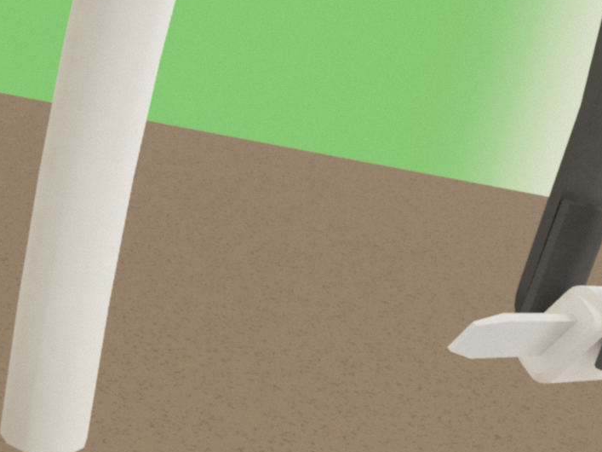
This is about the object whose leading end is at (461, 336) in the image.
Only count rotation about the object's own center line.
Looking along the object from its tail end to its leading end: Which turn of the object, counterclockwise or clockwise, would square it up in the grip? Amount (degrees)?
28° clockwise
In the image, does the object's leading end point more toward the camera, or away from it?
toward
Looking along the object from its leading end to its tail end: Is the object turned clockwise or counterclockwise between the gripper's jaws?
clockwise
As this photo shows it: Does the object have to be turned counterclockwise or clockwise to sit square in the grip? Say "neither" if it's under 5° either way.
counterclockwise
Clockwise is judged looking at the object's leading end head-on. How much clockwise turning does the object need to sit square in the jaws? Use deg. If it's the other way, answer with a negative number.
-28
